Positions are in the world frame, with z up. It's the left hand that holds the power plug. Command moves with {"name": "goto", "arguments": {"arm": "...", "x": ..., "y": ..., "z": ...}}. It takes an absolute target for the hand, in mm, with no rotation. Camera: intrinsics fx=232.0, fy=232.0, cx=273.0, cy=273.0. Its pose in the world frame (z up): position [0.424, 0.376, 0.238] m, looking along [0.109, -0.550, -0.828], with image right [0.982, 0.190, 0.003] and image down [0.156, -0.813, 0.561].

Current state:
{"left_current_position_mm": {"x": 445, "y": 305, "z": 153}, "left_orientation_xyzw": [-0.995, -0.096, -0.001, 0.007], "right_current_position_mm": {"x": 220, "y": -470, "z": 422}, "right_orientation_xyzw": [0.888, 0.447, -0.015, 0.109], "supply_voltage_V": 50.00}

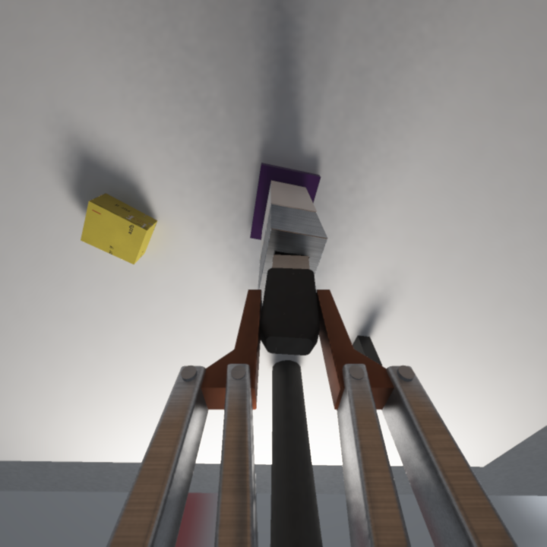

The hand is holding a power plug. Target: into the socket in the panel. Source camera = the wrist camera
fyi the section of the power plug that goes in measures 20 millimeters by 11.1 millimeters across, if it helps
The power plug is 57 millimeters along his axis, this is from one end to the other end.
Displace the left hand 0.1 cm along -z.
{"name": "goto", "arguments": {"arm": "left", "x": 445, "y": 305, "z": 152}}

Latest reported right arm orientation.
[0.888, 0.447, -0.015, 0.109]
